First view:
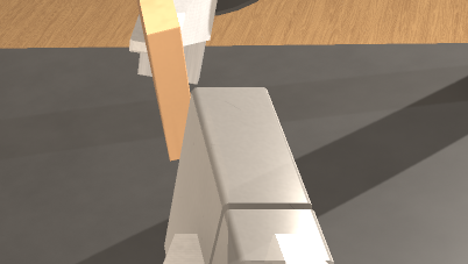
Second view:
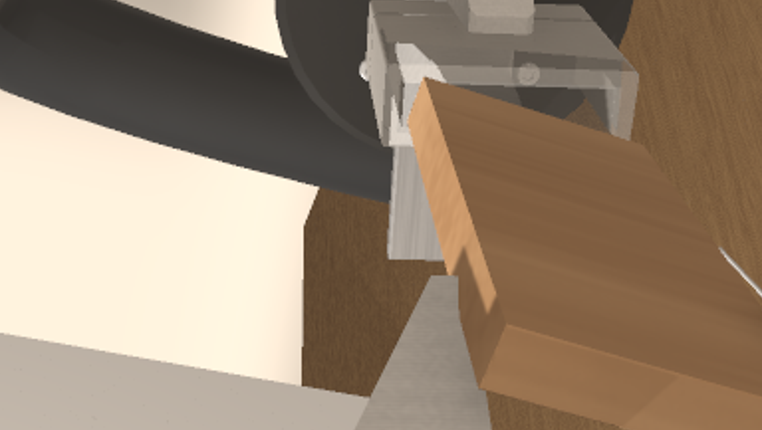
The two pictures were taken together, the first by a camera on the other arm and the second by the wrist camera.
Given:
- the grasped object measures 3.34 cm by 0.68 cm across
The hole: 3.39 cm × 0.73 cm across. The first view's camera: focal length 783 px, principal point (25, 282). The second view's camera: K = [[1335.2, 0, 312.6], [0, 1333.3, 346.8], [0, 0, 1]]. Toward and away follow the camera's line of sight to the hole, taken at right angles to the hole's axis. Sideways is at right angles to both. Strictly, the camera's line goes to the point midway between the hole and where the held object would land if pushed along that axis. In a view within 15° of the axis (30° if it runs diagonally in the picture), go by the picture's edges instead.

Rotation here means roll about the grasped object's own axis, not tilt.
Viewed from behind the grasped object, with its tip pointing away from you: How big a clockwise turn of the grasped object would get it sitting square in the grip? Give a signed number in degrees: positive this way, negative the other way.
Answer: -16
